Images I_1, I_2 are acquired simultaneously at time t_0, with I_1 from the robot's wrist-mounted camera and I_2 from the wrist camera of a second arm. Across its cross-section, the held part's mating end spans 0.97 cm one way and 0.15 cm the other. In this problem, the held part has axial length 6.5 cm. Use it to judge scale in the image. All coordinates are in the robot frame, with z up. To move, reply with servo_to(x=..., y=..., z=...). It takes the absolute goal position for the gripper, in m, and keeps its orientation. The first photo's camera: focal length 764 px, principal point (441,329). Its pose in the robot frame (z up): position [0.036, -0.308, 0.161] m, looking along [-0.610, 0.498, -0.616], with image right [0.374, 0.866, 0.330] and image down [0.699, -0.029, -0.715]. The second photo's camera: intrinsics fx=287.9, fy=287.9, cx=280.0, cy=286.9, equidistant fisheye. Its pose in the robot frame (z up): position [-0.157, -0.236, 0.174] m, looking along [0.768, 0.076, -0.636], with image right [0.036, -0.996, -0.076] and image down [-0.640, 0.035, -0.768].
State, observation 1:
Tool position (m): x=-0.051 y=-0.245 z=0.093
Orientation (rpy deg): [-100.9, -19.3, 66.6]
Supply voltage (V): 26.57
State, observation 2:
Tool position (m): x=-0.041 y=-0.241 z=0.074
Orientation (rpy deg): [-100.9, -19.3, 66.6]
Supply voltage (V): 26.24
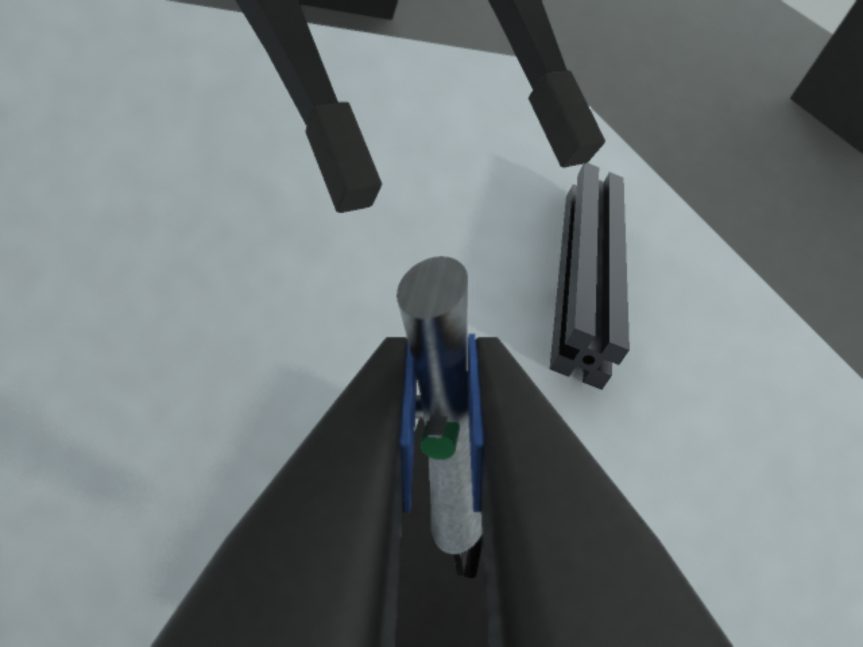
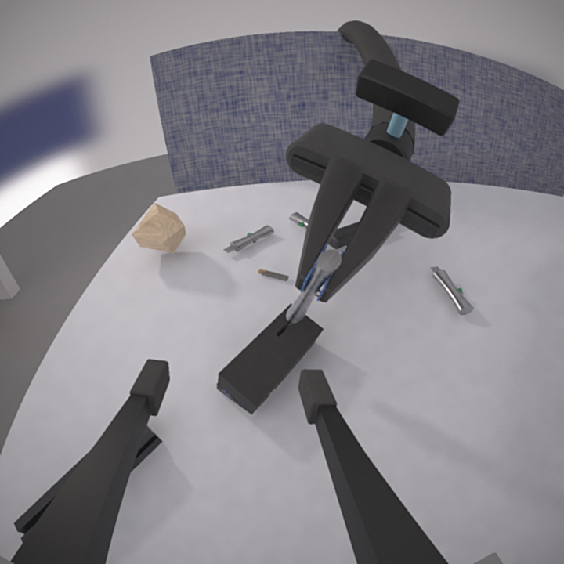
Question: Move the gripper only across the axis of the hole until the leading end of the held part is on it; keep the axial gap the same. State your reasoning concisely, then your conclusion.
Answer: Now at x=-0.041 y=-0.241 z=0.074
Move by x=-0.004 y=0.004 z=0.000
x: -0.041 - 0.004 = -0.045
y: -0.241 + 0.004 = -0.237
z: 0.074 + 0.000 = 0.074
Final answer: servo_to(x=-0.045, y=-0.237, z=0.074)

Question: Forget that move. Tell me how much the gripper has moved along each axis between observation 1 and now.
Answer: x=0.010 y=0.004 z=-0.019
